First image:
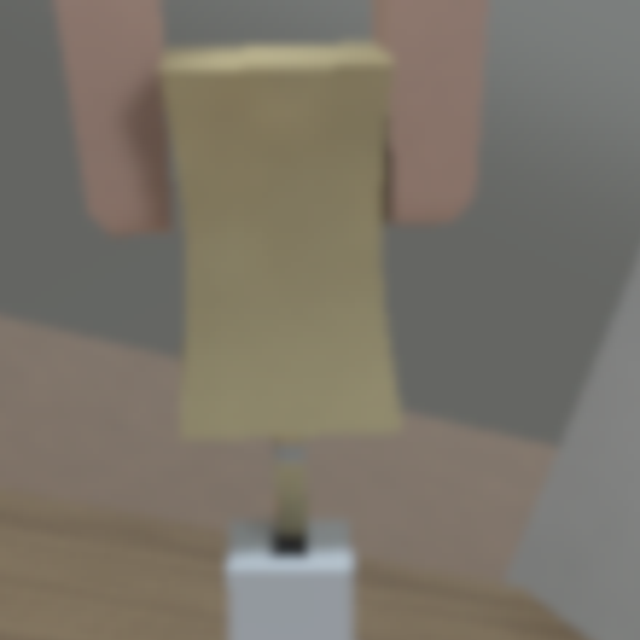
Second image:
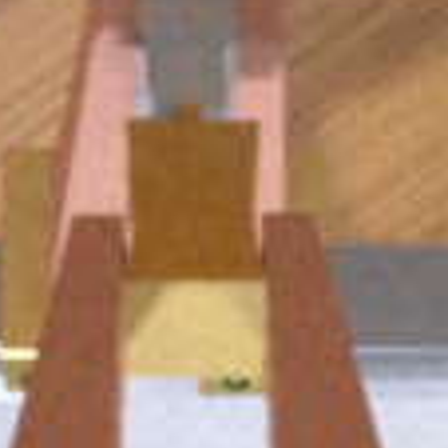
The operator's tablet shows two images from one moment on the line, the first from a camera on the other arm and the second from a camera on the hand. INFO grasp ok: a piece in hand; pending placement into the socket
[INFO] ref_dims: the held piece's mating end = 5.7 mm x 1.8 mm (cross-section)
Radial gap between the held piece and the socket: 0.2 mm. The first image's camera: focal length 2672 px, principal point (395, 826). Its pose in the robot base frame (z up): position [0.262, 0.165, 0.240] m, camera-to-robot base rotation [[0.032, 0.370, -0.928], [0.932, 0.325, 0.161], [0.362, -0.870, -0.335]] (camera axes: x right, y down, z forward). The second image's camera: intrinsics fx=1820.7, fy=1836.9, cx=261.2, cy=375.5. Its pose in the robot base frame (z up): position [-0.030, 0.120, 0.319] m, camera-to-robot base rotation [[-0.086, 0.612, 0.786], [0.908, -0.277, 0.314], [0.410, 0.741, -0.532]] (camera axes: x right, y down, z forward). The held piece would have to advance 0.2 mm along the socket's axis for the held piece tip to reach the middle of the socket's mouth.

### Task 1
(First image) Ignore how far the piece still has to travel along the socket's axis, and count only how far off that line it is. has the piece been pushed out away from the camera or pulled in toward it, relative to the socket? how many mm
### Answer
pushed out away from the camera, 3.9 mm

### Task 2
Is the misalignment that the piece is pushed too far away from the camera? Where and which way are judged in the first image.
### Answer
Yes

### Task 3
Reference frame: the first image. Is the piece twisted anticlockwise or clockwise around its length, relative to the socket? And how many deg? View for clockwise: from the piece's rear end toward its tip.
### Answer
Anticlockwise, 2°

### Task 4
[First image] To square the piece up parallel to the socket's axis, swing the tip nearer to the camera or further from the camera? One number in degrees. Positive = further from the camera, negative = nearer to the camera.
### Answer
+1

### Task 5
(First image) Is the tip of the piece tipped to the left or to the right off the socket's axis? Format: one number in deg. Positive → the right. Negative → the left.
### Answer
+1

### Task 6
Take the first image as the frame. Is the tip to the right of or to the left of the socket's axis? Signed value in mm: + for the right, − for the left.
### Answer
+0.2

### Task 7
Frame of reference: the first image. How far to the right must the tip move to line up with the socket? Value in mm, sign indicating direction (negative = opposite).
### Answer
-0.2
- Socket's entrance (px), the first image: (289, 544)
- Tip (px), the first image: (291, 524)
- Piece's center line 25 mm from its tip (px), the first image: (275, 108)
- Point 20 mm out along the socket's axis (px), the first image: (283, 209)
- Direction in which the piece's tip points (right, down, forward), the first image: [0.02, 0.93, 0.36]
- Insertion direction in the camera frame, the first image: [0.00, 0.93, 0.37]
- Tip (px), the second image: (191, 120)
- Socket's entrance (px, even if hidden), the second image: (188, 146)
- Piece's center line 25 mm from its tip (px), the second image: (193, 307)
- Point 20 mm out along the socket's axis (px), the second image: (193, 294)
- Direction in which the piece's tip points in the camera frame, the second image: [-0.03, -0.78, 0.62]
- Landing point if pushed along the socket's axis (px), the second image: (191, 119)
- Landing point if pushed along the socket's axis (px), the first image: (291, 527)
